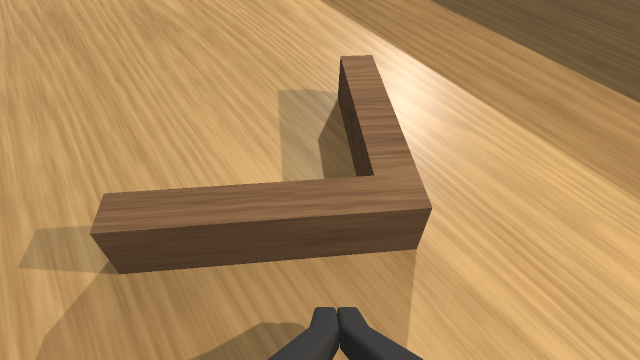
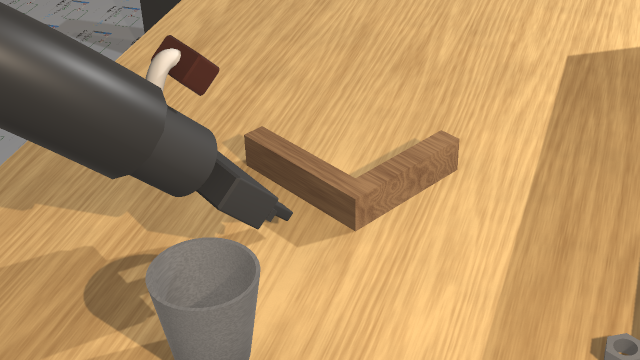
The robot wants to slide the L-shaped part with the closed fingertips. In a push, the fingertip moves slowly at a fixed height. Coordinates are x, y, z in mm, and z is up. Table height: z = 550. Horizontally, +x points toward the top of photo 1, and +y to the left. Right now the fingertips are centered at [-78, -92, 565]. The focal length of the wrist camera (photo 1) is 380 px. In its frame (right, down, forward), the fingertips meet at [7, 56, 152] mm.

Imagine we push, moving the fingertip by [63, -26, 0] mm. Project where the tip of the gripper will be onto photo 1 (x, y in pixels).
[383, 198]

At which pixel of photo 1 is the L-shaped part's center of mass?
[319, 175]

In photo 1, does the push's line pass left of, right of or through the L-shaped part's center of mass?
Right of it

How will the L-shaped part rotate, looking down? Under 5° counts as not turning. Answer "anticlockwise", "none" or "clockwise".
anticlockwise
